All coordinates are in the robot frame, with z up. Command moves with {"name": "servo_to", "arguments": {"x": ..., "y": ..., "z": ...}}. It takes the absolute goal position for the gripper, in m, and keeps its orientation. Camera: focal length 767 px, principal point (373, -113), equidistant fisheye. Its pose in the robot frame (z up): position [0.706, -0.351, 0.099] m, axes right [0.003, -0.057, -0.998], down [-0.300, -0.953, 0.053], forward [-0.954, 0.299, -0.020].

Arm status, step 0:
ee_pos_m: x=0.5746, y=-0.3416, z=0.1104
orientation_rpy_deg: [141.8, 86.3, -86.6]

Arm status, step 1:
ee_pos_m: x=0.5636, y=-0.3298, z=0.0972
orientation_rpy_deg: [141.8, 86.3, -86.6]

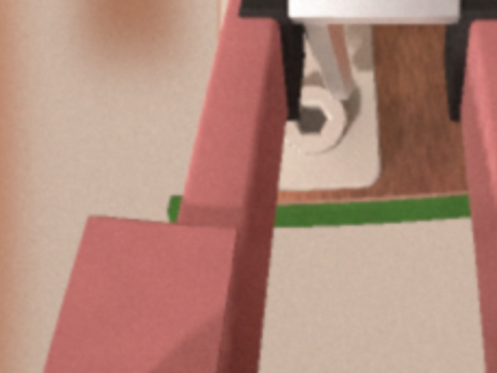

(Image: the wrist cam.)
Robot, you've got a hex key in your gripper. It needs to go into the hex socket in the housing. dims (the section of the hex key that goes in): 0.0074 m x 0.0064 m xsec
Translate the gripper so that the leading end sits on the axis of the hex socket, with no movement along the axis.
{"name": "servo_to", "arguments": {"x": 0.5646, "y": -0.3368, "z": 0.1048}}
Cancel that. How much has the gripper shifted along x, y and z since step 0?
x=-0.0110, y=0.0118, z=-0.0132
